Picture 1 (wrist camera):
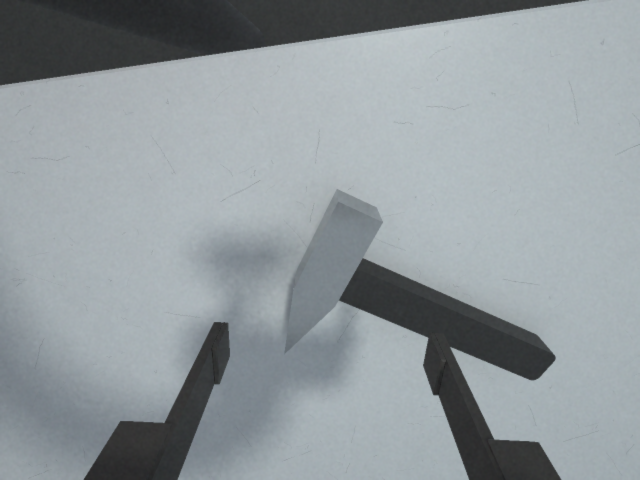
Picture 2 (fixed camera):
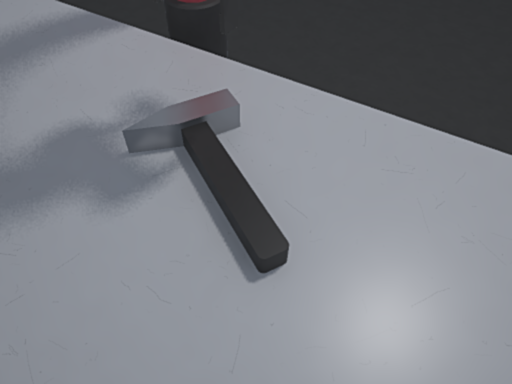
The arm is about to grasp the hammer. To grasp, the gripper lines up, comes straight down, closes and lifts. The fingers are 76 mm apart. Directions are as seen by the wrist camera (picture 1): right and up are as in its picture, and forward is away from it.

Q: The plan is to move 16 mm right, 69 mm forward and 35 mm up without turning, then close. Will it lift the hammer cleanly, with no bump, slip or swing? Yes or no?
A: No
